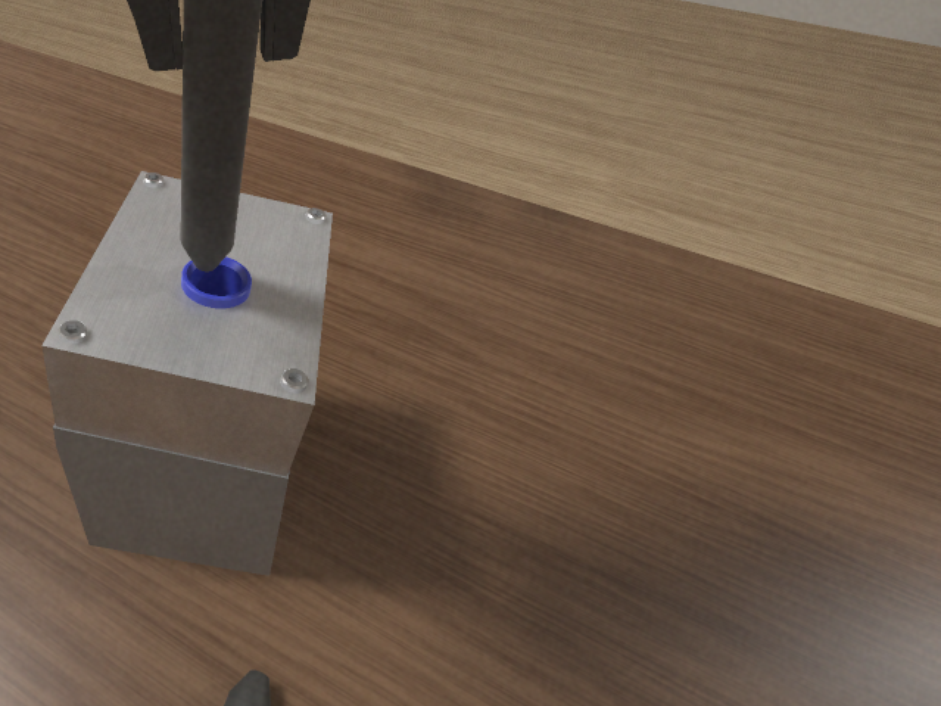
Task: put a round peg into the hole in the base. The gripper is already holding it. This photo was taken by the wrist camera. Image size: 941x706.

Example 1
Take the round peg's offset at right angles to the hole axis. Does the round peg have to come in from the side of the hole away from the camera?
Yes
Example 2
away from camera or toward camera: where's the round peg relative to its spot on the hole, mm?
away from camera, 1 mm
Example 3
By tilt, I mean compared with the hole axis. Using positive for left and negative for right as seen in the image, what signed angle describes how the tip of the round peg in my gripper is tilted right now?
-2°
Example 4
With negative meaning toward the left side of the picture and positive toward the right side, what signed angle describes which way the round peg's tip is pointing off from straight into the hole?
+2°
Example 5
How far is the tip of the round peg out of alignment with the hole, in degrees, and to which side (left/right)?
2 degrees, right
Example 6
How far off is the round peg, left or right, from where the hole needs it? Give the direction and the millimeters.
3 mm left
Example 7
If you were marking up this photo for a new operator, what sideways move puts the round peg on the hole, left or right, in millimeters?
Right, 3 mm
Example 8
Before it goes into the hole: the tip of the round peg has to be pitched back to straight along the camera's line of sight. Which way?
Toward the lens
